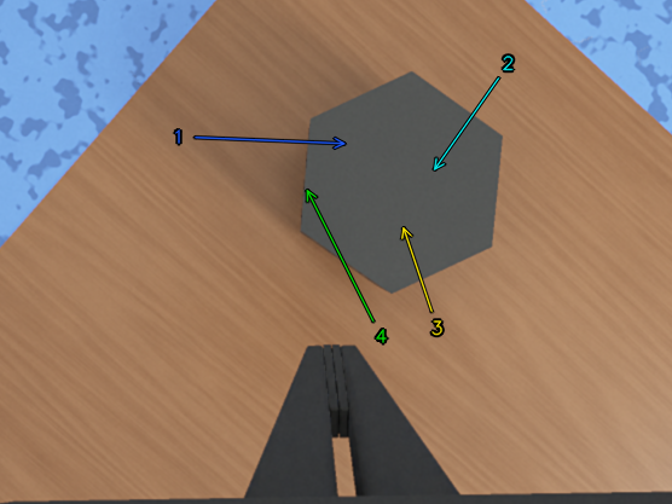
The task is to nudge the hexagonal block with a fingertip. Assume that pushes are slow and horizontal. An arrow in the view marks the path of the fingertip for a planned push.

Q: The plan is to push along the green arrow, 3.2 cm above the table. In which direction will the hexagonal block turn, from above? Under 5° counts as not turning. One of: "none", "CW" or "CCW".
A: CW
